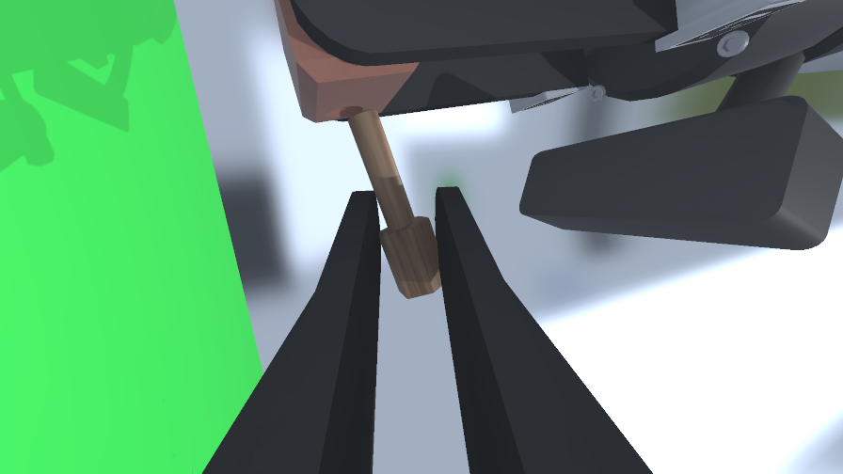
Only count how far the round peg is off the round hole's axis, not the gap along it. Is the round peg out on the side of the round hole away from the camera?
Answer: Yes
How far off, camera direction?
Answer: 4.5 mm too far from the camera.
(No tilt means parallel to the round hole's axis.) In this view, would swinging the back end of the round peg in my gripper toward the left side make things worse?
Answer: No
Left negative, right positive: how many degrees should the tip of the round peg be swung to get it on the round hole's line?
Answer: 6°
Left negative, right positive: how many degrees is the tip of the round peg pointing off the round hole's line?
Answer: -6°
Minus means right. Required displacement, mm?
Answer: 3.4 mm
